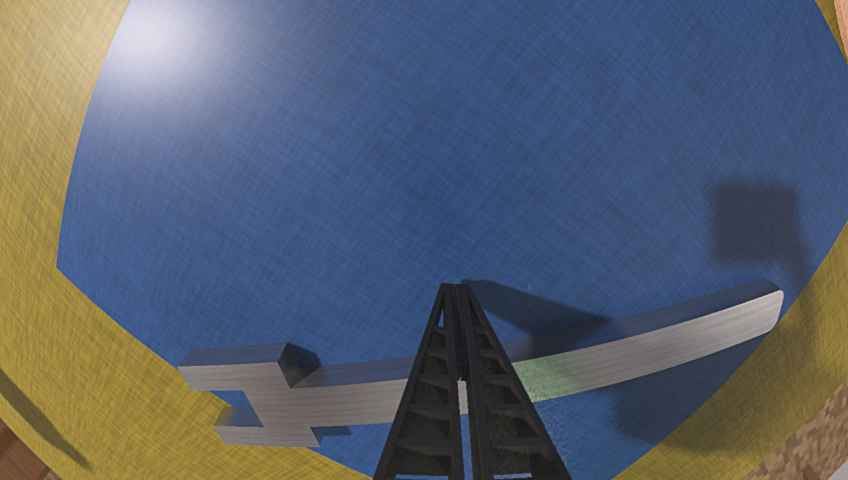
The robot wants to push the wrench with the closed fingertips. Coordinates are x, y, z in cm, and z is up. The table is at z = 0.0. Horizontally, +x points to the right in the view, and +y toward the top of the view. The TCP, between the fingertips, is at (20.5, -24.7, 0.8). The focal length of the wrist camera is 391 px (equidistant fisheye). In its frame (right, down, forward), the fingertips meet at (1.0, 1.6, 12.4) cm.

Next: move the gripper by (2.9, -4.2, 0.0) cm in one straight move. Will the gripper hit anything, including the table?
Yes
